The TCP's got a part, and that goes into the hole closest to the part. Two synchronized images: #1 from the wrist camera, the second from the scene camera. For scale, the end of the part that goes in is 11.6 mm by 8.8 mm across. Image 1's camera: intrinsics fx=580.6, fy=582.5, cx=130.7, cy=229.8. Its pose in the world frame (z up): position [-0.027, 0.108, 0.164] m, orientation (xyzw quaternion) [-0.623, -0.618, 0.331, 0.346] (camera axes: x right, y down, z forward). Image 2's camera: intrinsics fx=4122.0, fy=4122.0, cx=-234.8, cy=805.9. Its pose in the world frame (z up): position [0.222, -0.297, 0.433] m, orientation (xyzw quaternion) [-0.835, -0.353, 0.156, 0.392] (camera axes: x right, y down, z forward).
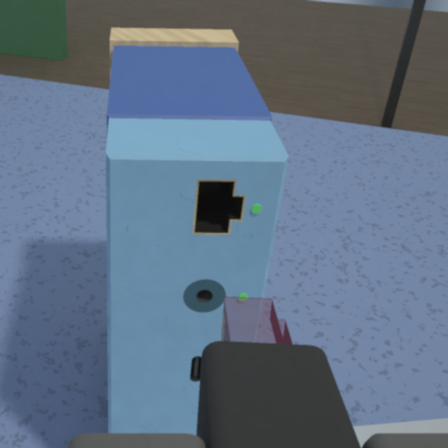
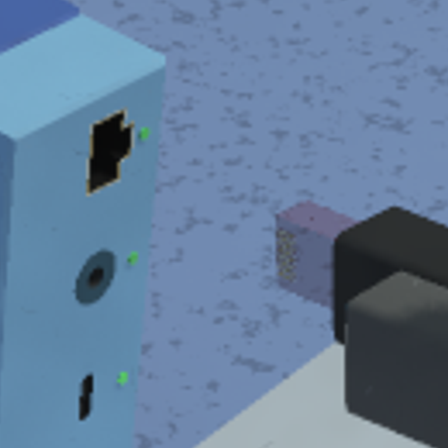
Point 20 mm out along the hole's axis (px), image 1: [227, 267]
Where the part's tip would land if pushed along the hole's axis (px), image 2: [105, 144]
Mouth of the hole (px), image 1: [213, 207]
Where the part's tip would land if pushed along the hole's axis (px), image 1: [213, 201]
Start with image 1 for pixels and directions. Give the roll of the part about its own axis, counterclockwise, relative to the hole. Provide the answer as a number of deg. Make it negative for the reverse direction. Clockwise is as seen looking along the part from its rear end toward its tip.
1
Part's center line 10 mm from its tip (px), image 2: [339, 263]
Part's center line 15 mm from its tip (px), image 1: [257, 402]
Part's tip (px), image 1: [244, 331]
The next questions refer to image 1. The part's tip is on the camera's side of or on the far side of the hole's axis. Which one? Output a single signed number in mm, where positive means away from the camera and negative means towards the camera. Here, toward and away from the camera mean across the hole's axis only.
-1.3
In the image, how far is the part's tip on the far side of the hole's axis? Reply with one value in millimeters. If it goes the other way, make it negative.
-1.3
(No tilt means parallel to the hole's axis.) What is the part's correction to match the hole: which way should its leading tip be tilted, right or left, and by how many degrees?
Left, 2 degrees
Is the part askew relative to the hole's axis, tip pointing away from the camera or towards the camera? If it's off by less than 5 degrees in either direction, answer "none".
Away
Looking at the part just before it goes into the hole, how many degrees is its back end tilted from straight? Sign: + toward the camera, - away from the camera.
+9°
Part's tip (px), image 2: [291, 242]
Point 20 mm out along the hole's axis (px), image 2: [203, 204]
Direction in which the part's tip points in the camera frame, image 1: [0.07, -0.41, 0.91]
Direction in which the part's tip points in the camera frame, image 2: [-0.63, -0.39, 0.67]
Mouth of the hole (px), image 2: [105, 152]
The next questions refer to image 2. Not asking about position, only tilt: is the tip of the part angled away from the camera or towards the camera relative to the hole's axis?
Away
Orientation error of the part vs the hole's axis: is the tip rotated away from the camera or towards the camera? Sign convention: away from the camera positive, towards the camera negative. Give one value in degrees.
9
